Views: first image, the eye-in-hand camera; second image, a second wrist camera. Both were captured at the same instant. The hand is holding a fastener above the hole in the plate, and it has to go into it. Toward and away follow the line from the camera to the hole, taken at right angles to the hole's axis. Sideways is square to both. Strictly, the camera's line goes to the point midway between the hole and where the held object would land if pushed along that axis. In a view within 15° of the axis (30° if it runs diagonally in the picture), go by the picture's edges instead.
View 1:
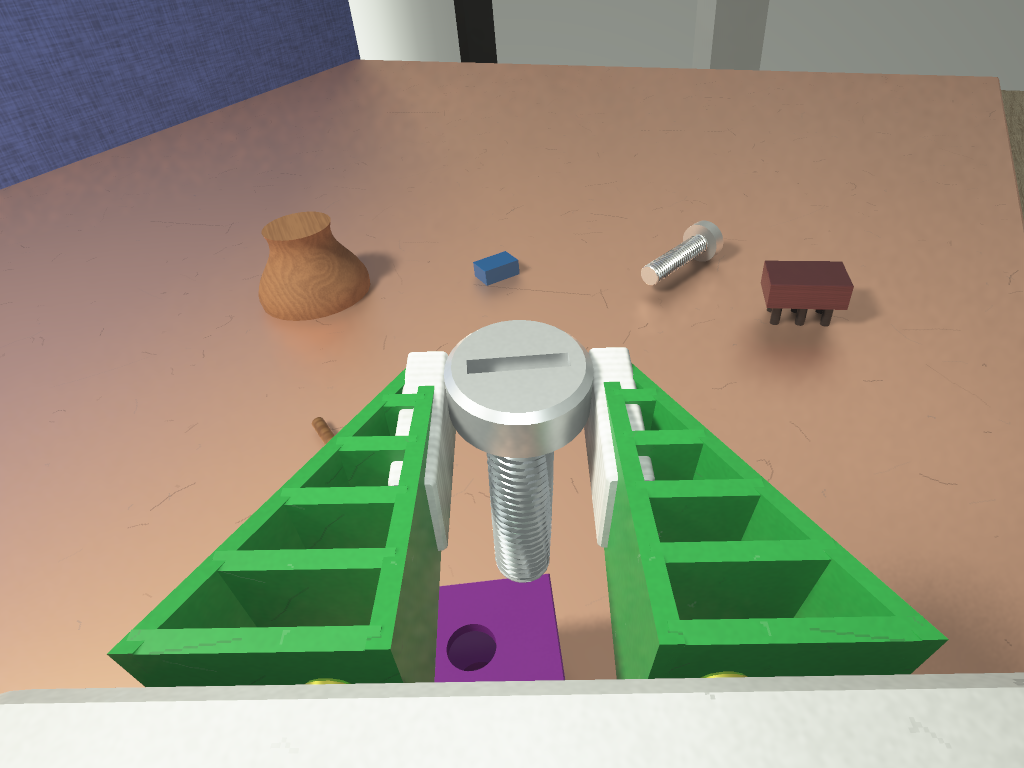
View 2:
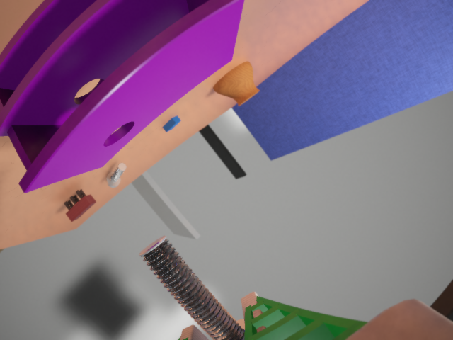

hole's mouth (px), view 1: [471, 646]
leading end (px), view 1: [522, 558]
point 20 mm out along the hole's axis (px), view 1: [461, 600]
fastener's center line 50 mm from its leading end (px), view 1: [519, 399]
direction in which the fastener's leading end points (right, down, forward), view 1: [0.02, 0.70, 0.71]
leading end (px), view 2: [151, 244]
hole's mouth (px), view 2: [119, 134]
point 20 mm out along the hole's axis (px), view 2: [156, 182]
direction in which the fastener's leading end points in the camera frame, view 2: [-0.57, -0.82, -0.02]
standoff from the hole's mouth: 35.0 mm
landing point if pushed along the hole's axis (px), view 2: [87, 164]
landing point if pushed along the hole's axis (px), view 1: [532, 645]
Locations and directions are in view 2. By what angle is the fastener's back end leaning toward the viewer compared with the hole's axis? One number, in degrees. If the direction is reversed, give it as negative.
+5.6
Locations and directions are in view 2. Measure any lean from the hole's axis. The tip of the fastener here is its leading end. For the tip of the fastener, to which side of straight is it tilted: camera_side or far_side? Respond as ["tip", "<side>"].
["tip", "far_side"]
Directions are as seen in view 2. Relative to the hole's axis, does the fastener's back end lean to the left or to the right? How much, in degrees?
left, 5.7 degrees
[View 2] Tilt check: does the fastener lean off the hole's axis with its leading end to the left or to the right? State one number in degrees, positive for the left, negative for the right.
-5.7
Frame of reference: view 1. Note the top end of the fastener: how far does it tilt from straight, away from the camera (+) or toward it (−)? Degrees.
-7.7°
